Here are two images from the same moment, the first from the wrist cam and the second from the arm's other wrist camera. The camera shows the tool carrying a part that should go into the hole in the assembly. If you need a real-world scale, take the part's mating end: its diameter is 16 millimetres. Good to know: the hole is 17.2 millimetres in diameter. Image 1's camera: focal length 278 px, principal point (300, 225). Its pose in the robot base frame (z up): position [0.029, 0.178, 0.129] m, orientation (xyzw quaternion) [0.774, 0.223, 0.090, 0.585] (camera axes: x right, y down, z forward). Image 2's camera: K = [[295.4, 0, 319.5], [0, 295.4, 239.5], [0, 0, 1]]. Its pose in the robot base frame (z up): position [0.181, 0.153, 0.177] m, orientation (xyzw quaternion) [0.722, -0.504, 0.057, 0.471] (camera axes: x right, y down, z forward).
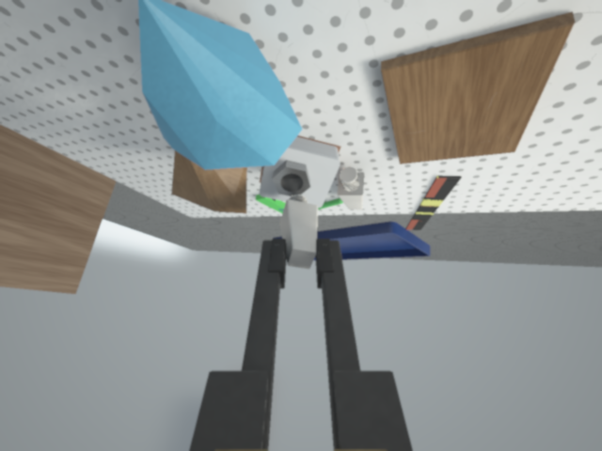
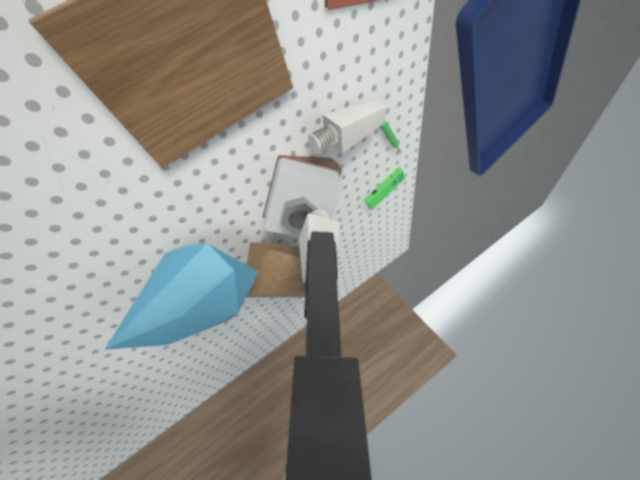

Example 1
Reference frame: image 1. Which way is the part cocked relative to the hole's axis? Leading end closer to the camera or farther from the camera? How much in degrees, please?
9° farther
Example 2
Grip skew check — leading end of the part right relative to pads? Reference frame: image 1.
no
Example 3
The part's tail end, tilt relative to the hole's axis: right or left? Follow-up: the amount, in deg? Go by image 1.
2° right
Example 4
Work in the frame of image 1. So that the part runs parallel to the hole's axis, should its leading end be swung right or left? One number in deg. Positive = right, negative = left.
+2
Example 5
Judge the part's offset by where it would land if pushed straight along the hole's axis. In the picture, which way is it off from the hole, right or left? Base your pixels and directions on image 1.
right
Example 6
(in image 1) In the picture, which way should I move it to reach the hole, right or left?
left
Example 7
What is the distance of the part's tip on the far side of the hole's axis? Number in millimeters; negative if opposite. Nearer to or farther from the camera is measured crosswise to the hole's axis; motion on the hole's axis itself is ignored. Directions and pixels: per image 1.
+13.9
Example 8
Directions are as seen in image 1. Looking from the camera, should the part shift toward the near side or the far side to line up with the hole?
Near side
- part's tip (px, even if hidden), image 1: (297, 202)
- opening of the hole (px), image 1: (291, 183)
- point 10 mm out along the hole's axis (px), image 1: (291, 191)
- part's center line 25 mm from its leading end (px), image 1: (299, 221)
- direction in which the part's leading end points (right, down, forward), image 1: [-0.05, -0.60, 0.80]
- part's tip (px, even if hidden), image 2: (319, 218)
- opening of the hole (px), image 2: (299, 219)
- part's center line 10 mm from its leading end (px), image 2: (319, 226)
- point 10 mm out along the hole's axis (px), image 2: (300, 227)
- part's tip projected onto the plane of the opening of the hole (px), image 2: (318, 214)
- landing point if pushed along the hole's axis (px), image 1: (297, 197)
